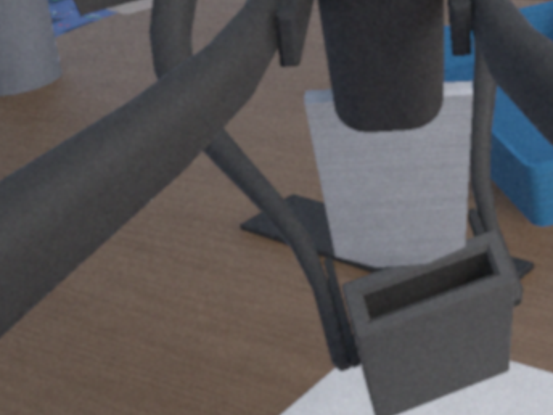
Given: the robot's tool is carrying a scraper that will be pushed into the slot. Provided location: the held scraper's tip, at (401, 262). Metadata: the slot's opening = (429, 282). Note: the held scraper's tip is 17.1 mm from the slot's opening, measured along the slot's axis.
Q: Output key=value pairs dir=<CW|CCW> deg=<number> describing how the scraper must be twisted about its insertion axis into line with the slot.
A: dir=CCW deg=15.6
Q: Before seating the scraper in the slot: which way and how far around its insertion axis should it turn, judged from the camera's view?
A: counterclockwise 15.6°
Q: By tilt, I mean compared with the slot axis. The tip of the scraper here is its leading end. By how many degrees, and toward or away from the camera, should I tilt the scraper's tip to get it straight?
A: 2.6 degrees, toward the camera.
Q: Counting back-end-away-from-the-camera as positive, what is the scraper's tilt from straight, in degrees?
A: -2.6 degrees
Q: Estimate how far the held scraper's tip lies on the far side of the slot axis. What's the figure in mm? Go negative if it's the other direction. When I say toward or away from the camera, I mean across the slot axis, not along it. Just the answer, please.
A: -2.4
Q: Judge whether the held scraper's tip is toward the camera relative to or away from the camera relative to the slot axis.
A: toward
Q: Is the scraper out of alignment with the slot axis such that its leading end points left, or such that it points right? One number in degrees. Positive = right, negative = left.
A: -1.2
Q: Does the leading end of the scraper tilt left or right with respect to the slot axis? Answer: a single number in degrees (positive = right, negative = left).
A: -1.2
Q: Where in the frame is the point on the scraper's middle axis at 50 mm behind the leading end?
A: (392, 135)
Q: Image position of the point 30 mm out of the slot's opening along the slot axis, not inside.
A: (423, 214)
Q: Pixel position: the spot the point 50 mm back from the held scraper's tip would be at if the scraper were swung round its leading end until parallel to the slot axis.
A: (383, 122)
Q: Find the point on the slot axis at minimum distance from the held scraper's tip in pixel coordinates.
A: (425, 245)
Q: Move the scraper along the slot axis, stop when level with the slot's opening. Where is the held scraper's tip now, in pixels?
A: (406, 299)
